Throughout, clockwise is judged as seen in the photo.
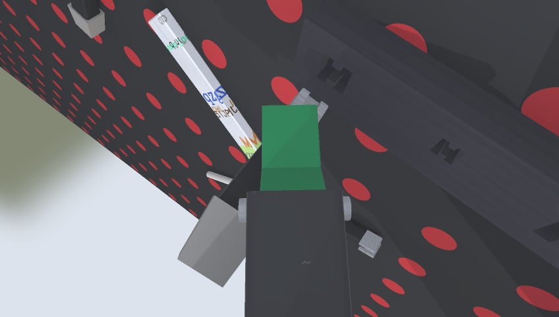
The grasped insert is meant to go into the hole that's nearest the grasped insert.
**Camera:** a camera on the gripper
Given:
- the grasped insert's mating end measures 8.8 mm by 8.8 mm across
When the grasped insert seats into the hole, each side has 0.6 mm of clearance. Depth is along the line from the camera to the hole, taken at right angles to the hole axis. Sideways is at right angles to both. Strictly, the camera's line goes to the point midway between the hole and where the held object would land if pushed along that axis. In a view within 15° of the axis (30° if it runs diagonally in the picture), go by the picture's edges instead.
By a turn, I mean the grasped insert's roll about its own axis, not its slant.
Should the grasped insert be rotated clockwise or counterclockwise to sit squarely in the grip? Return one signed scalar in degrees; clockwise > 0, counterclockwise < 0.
-15.5
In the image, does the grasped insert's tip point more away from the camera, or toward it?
away
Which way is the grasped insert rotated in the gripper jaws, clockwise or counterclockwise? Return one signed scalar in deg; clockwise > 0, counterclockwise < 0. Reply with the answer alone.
15.5
